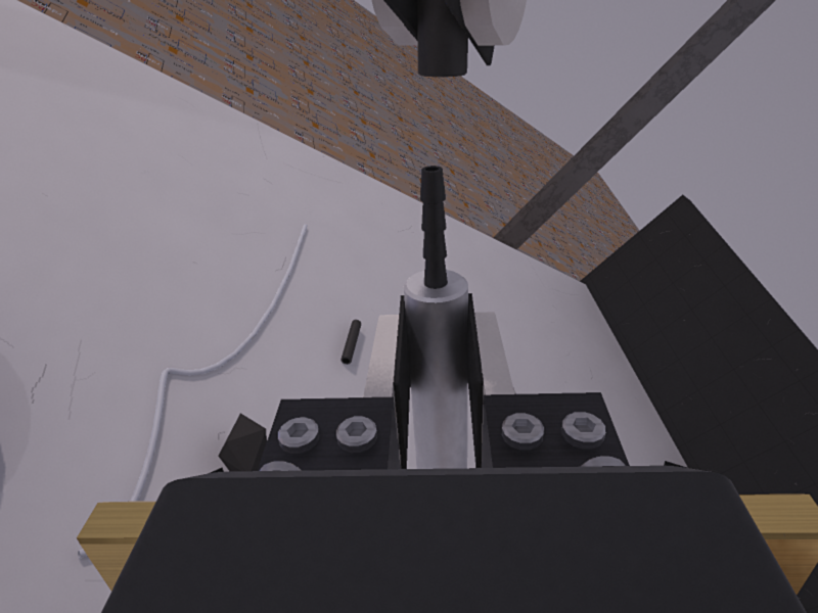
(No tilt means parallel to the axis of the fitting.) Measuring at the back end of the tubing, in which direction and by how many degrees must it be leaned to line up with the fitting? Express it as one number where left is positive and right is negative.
+2°

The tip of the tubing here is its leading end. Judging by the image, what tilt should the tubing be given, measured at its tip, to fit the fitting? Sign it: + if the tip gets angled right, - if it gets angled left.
2°

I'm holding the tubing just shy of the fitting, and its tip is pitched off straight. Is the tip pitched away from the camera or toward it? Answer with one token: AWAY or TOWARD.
TOWARD

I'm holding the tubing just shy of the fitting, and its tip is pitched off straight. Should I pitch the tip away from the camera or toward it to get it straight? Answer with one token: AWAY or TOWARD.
AWAY

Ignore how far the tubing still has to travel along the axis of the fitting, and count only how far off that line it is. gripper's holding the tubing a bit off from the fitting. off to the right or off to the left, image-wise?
to the right

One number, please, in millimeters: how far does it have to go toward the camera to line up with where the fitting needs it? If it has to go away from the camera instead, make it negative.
-3.1 mm

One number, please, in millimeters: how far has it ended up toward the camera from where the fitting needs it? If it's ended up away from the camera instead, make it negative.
+3.1 mm
